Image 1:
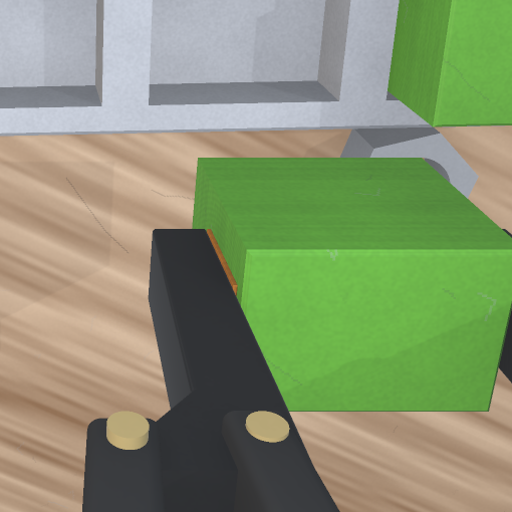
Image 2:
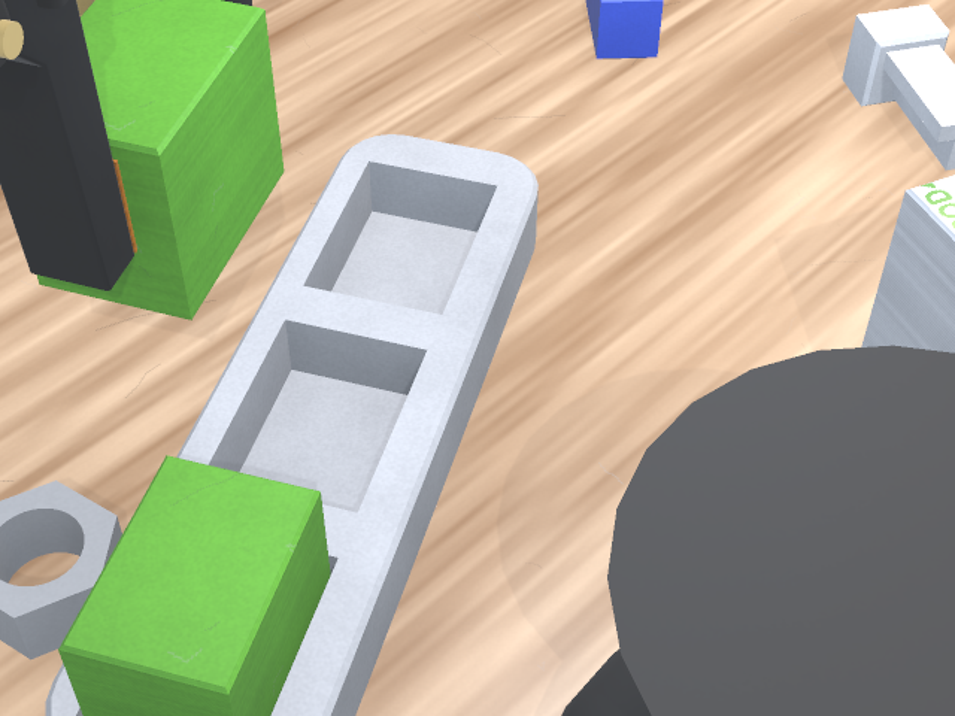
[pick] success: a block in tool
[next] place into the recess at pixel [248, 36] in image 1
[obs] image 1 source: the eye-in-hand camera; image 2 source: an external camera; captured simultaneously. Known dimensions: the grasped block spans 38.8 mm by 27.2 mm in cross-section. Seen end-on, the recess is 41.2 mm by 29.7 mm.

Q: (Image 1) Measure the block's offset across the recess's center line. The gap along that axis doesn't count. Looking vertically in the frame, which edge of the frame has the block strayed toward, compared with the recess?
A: The bottom edge
